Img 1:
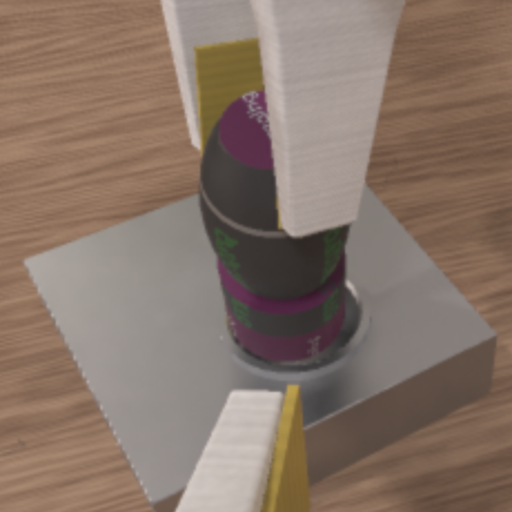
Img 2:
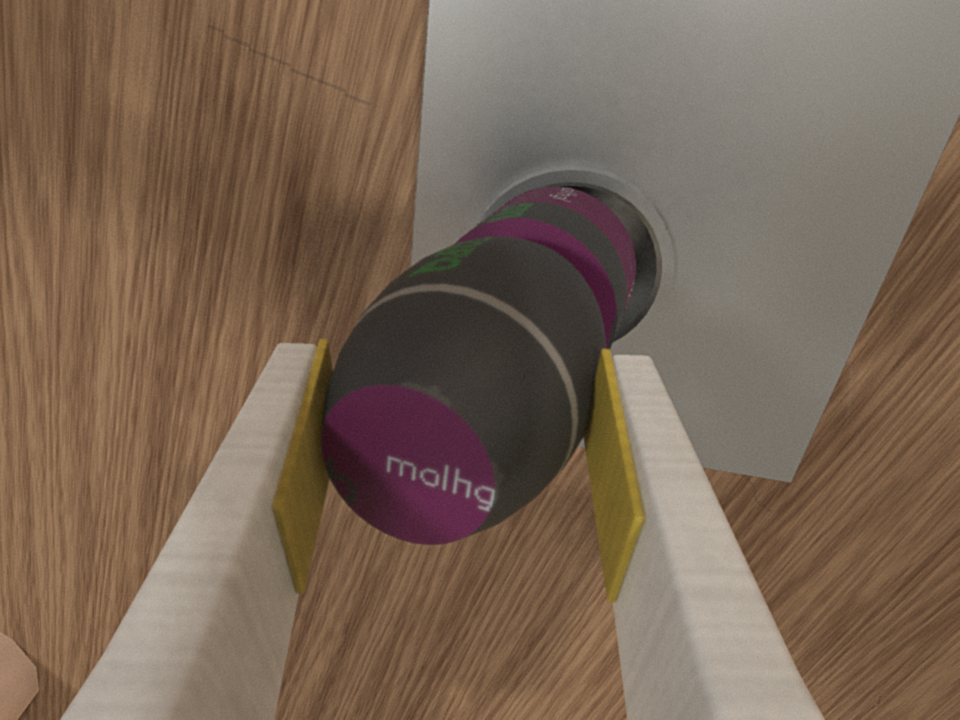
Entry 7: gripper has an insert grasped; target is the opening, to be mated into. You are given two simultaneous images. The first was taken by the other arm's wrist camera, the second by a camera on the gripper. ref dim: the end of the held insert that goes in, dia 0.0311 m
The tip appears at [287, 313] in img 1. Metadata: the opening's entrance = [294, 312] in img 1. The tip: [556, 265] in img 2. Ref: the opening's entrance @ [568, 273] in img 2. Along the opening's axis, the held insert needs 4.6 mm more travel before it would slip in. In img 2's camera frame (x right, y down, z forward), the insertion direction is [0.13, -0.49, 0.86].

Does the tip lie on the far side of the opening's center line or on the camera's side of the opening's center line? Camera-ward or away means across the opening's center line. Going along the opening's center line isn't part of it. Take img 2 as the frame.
camera's side
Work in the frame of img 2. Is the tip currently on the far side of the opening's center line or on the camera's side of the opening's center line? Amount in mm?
camera's side, 3.6 mm
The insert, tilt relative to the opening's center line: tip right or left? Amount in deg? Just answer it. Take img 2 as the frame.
right, 11°
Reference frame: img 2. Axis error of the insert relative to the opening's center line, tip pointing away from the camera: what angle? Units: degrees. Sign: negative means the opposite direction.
+4
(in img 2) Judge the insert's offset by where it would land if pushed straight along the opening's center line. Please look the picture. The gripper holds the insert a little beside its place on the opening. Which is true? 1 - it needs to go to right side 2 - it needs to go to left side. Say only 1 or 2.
1
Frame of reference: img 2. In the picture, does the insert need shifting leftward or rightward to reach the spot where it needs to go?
It needs shifting rightward.
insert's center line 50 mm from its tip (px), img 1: [276, 198]
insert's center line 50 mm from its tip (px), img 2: [473, 376]
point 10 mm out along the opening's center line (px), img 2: [567, 293]
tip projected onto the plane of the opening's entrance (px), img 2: [557, 256]
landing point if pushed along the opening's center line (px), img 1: [288, 324]
